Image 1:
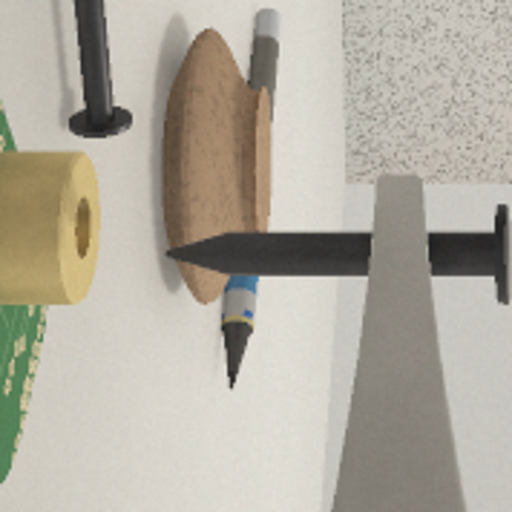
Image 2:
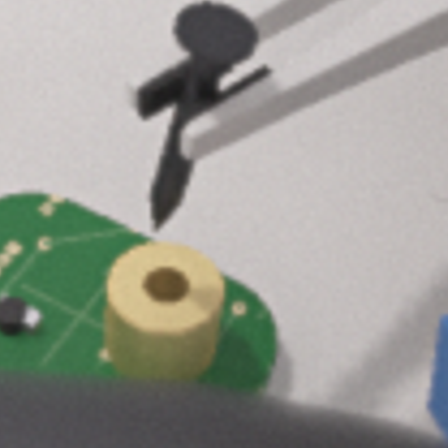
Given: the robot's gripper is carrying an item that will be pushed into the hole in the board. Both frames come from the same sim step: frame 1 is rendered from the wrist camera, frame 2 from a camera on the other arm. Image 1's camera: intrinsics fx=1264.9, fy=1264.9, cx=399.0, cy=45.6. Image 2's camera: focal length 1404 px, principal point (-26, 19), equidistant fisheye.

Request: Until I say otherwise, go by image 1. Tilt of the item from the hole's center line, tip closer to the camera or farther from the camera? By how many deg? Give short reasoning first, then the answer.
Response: If it were straight, the item would be seen about 80° from end-on
It's seen about 72° from end-on
Its tail end leans 80 - 72 = 8° closer to the camera, so its tip points farther from the camera
Answer: Farther, 8°
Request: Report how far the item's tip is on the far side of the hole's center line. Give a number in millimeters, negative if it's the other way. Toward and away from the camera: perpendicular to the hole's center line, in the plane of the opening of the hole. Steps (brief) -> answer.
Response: Image 1: tip at (166, 253), hole at (83, 227)
Image 2: tip at (155, 230), hole at (166, 285)
Let g be the gap along the axis, d the offset away from image 1's camera, and s the offset downward in image 1
s ≈ 2.6 mm
In image 1 it looks 8.2 mm out along the axis: 0.97 g + 0.24 d = 8.2
In image 2 it looks -2.1 mm across the axis (right is positive): -0.98 d - 0.19 s = -2.1
Solving: g = 8.0 mm, d = 1.6 mm
Answer: 1.6
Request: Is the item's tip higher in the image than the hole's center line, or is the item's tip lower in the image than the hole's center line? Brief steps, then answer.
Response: Tip at (166, 253), hole at (83, 227)
Gap along the axis ≈ 8.1 mm
Pushed straight in, it lands at (86, 253)
Its miss has a component of 26.1 px down in the image
Scale that way ≈ 10.12 px/mm
Offset = 26.1 / 10.12 = 2.6 mm
Answer: Lower
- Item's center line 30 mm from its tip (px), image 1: (464, 254)
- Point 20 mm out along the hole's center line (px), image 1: (284, 227)
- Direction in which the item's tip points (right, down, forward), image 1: [-0.99, 0.02, 0.14]
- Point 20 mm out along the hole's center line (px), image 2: (177, 182)
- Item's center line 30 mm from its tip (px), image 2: (208, 57)
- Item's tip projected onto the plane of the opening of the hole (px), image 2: (151, 270)
